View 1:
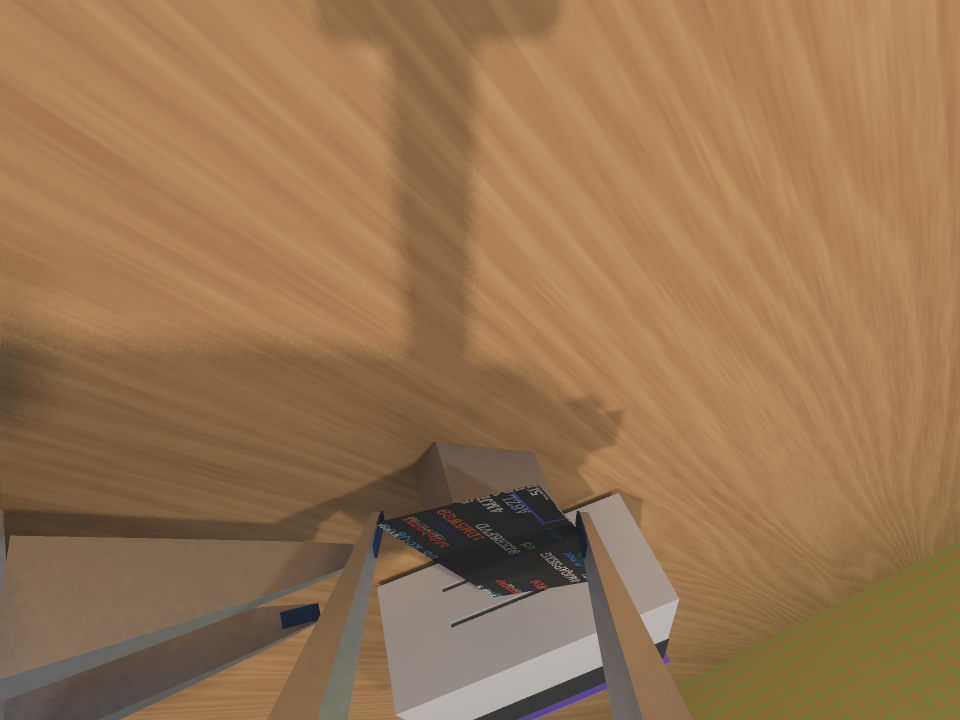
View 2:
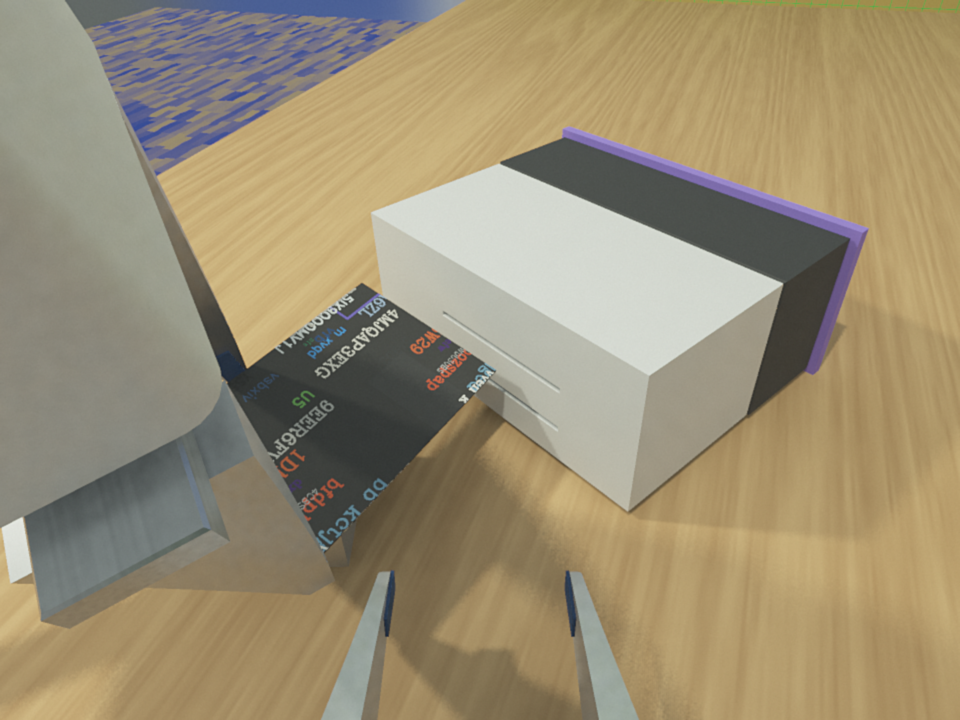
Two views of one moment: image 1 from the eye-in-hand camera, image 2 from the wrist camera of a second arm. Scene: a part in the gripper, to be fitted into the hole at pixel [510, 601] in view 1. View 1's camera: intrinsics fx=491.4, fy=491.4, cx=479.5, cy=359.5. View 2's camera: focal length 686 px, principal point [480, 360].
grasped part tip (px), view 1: [553, 586]
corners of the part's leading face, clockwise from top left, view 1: [497, 594], [614, 575], [614, 577], [497, 597]
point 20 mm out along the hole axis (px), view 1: [502, 585]
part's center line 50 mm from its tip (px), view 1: [502, 546]
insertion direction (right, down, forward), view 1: [0.19, 0.68, 0.71]
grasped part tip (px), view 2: [427, 325]
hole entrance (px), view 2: [496, 348]
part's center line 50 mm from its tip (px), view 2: [317, 422]
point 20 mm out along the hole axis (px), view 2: [447, 376]
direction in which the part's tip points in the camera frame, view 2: [0.56, -0.56, 0.61]
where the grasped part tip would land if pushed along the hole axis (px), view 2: [457, 310]
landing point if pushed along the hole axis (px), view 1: [556, 596]

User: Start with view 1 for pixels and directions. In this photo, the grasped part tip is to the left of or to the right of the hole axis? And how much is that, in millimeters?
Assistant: right, 19 mm

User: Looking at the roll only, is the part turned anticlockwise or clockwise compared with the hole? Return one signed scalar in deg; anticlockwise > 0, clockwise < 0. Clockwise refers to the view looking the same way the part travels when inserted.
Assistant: -17

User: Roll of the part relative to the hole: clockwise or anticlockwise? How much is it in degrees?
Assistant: clockwise, 17 deg

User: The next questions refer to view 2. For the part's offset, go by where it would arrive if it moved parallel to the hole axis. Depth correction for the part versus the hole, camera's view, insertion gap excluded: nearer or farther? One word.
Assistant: nearer

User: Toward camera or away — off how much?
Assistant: 11 mm away from the camera.
